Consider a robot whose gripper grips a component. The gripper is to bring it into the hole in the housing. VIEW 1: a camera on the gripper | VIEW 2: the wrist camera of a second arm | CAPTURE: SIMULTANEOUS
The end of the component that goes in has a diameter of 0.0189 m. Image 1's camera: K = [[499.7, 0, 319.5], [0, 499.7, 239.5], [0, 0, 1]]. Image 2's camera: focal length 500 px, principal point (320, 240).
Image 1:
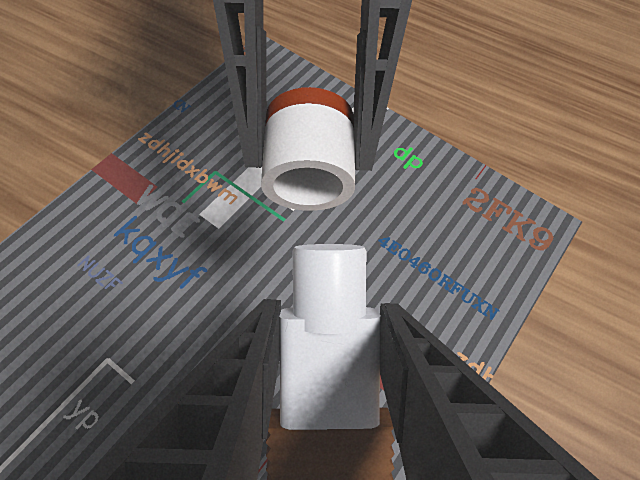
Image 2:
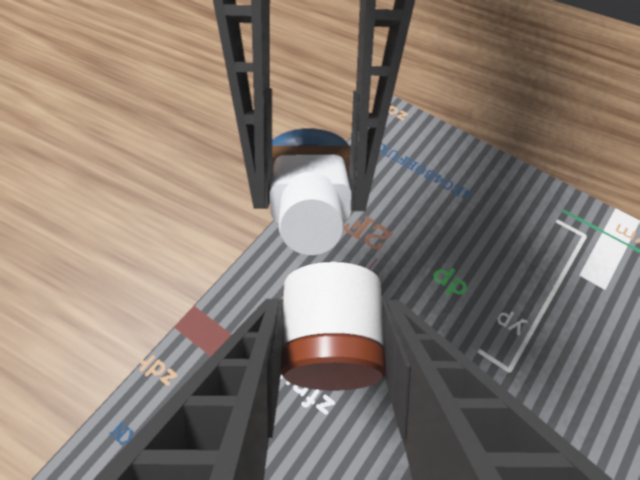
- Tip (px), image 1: (329, 247)
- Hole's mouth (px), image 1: (308, 187)
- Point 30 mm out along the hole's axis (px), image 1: (305, 291)
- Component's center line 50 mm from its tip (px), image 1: (329, 435)
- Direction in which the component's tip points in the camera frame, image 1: [0.00, -1.00, -0.08]
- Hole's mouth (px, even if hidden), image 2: (332, 285)
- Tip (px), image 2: (311, 227)
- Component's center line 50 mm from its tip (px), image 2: (309, 168)
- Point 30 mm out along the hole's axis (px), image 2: (331, 196)
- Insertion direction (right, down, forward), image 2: [0.00, 0.85, -0.53]
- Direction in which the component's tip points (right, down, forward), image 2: [0.03, 0.47, -0.88]
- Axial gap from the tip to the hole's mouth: 18.1 mm
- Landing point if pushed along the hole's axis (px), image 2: (310, 284)
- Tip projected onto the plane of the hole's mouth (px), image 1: (329, 186)

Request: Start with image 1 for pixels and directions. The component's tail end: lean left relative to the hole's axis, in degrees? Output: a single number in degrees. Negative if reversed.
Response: -1

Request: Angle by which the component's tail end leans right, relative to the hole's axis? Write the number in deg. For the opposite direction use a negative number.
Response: 1

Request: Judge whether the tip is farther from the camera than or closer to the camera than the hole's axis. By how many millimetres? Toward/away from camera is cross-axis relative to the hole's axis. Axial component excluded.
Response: Closer, 0.5 mm

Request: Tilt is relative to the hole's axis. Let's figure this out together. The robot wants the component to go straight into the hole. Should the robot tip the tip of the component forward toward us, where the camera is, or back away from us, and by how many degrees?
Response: Back away from us, 31 degrees.

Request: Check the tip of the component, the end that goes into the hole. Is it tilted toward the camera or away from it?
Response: Toward the camera
